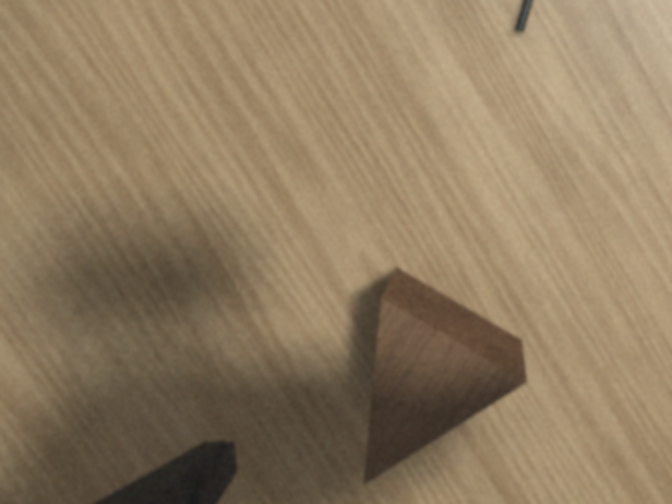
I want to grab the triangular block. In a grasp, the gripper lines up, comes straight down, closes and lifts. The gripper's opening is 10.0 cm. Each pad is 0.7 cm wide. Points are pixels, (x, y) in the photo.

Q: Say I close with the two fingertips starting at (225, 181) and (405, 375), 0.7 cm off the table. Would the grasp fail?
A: Yes
